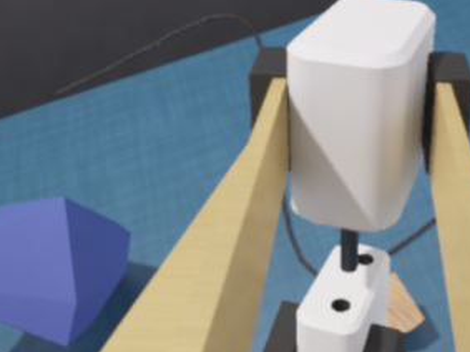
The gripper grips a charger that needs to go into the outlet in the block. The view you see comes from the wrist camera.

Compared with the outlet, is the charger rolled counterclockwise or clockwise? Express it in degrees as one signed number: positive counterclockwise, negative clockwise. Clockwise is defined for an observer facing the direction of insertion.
2

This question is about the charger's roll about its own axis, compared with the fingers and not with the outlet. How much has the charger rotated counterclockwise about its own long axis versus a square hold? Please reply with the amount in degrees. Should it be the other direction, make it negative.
-15

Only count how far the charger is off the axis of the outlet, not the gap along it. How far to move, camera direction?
1.8 mm away from the camera.

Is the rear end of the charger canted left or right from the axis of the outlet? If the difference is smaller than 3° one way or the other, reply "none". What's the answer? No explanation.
none
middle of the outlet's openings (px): [353, 281]
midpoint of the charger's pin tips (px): [360, 245]
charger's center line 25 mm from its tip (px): [363, 157]
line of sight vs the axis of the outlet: 50°
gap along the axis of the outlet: 12.9 mm
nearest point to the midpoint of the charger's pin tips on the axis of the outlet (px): [354, 240]
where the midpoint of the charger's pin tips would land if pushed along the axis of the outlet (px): [358, 286]
